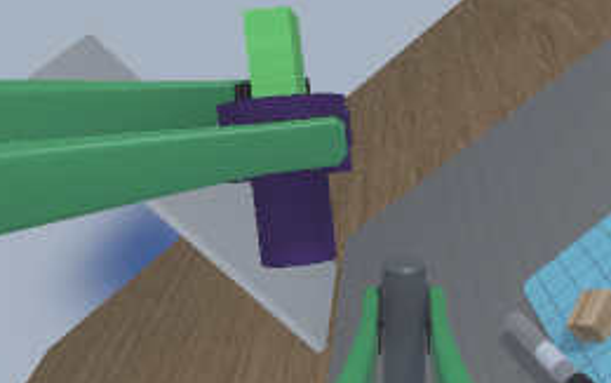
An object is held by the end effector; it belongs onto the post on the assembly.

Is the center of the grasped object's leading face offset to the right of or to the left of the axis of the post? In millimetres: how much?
Left, 25.9 mm
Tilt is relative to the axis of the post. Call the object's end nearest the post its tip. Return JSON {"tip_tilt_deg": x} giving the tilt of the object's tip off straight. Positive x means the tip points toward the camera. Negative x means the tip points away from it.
{"tip_tilt_deg": 15}
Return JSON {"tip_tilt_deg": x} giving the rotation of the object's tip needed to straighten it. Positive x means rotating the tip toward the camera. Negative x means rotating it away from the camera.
{"tip_tilt_deg": -15}
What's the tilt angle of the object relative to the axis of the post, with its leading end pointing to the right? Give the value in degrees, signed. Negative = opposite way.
5
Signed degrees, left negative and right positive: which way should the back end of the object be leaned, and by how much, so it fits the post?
+5°
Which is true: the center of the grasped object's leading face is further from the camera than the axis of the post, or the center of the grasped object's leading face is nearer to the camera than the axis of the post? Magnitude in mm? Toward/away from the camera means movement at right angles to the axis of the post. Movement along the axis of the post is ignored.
Nearer, 6.5 mm
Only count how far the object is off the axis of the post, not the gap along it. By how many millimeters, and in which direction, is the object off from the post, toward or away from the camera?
6.5 mm toward the camera
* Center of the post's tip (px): (404, 260)
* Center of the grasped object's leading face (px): (299, 261)
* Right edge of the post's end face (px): (422, 260)
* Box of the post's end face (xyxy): [385, 253, 422, 267]
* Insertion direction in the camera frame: [0.00, 0.94, 0.35]
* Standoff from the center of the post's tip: 3.3 mm
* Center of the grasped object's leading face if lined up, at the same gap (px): (404, 248)
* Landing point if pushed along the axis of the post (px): (300, 273)
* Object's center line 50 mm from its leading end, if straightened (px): (288, 49)
